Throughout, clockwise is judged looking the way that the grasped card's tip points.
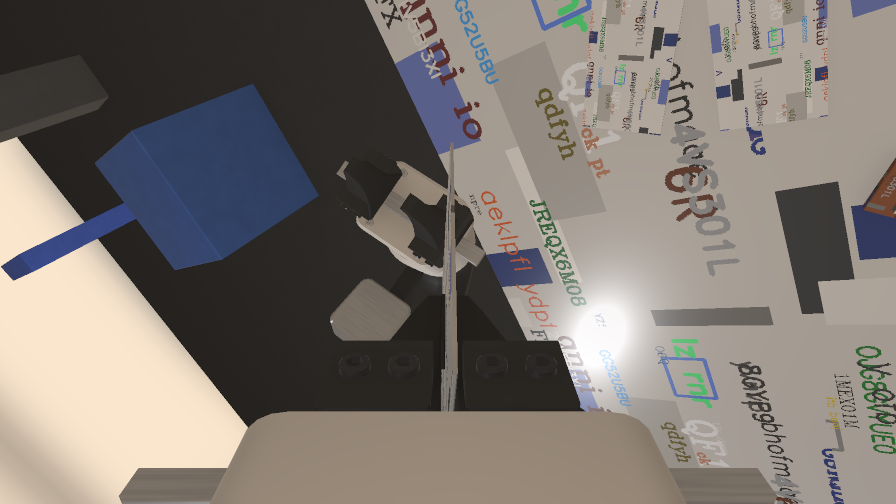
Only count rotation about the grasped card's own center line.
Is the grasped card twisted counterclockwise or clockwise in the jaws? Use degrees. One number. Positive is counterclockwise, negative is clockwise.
-2.9
